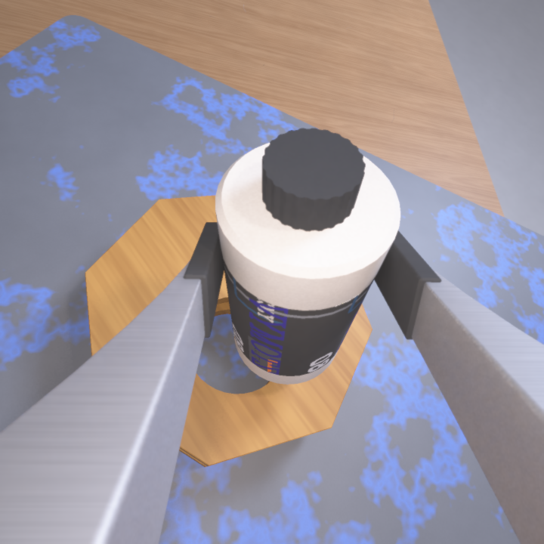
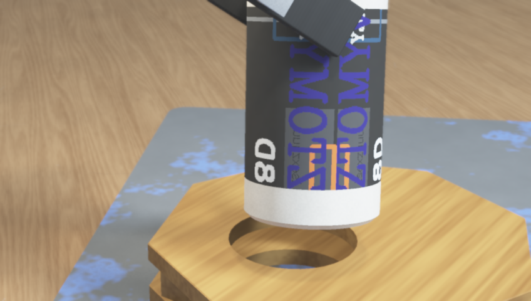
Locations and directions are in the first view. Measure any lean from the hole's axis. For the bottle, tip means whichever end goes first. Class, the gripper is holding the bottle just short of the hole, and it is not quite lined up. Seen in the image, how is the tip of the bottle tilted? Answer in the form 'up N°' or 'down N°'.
down 4°
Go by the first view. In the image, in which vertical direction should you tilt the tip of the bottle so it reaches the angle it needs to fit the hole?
Up
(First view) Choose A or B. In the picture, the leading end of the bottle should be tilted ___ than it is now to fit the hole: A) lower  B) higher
B
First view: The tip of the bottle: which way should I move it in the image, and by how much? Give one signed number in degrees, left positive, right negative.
12°
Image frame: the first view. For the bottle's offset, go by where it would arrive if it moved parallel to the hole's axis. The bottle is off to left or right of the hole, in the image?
Right
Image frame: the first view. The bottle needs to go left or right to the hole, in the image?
Left
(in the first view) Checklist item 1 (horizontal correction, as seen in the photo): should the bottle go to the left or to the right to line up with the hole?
Left
